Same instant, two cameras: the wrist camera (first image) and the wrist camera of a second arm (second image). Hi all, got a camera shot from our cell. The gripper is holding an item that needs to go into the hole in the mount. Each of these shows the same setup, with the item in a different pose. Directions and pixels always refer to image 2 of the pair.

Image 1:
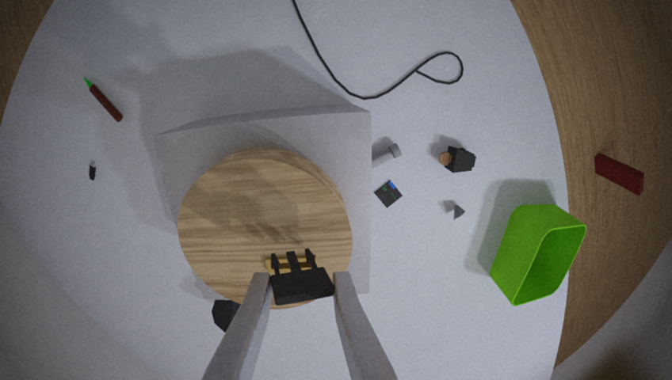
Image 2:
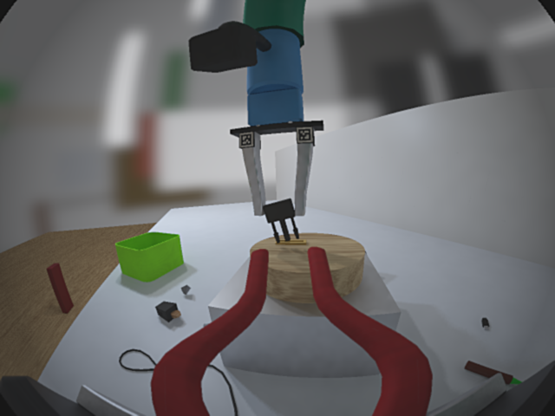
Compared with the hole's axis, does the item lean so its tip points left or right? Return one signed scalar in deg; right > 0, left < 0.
14.6
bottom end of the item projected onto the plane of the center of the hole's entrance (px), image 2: [288, 244]
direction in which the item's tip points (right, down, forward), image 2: [0.29, 0.95, 0.14]

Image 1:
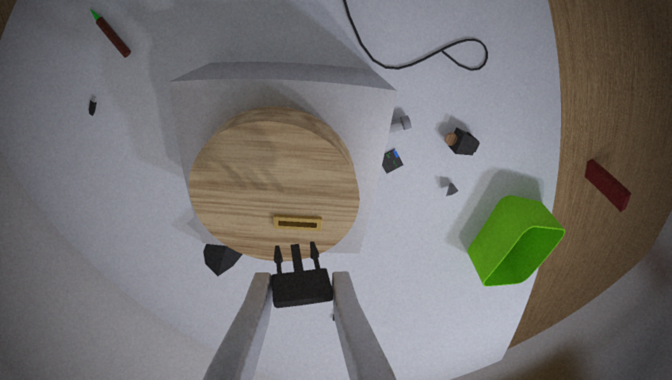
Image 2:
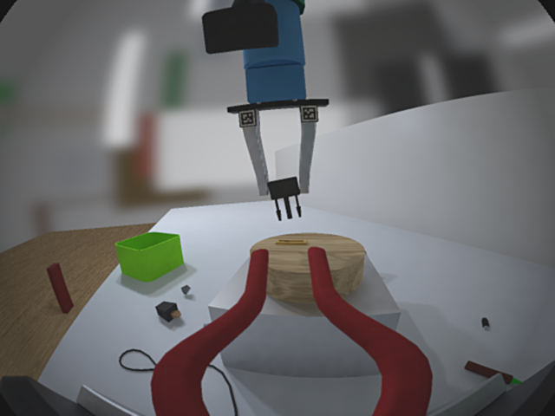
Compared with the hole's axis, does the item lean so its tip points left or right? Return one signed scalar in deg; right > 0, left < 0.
9.6
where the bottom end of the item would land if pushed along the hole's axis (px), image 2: [290, 242]
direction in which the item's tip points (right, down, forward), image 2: [0.21, 0.96, 0.20]

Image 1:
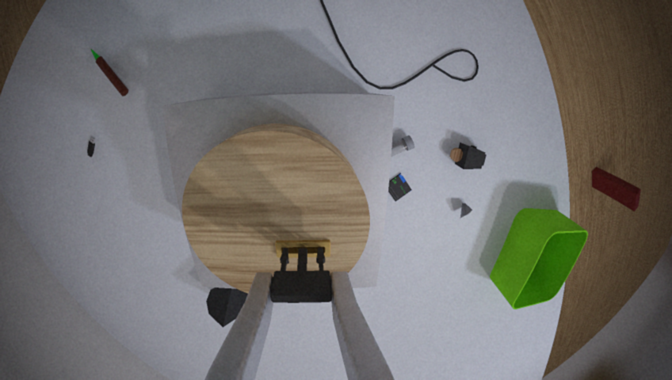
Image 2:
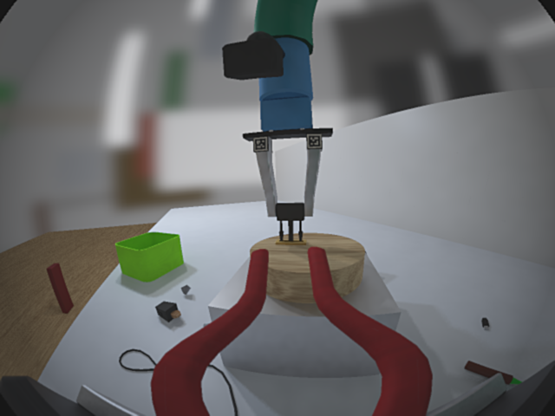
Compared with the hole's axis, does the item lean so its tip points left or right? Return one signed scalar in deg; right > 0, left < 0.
0.0
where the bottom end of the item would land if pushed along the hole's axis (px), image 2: [291, 240]
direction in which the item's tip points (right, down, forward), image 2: [0.04, 0.99, 0.14]
